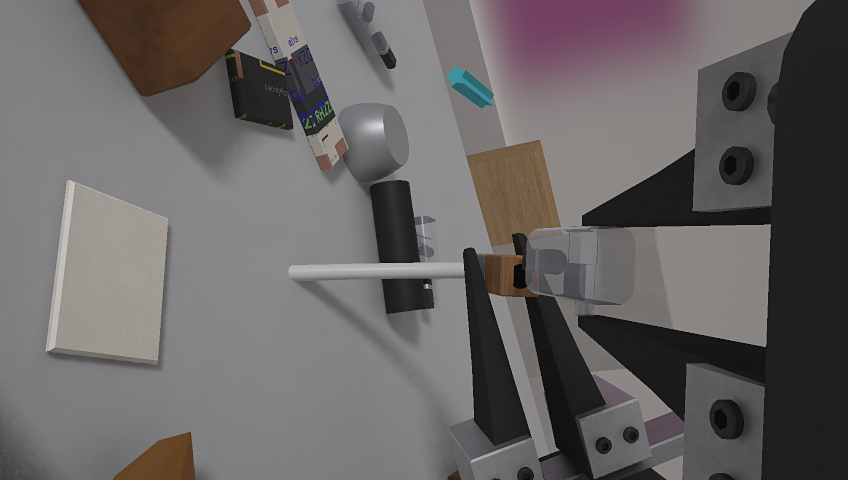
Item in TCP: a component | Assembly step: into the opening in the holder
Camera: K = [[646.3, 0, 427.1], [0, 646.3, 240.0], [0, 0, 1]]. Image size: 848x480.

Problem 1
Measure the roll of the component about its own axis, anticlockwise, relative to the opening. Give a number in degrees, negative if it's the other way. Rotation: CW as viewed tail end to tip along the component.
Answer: 0

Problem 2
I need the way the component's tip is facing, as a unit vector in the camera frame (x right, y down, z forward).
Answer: [-0.25, 0.00, 0.97]

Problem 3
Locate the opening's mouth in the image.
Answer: (520,276)

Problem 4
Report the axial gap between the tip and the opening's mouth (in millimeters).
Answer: 3.1

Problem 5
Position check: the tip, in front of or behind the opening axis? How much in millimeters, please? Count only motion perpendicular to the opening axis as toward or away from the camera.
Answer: 0.1 mm behind

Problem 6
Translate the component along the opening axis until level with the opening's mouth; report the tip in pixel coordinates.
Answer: (523,259)

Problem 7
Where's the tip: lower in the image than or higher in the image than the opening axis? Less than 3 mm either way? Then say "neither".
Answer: Higher

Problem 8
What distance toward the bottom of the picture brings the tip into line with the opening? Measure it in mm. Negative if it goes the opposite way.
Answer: 4.1

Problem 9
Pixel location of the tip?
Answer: (528,260)

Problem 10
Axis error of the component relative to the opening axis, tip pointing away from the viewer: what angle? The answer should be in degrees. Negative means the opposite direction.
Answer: -2
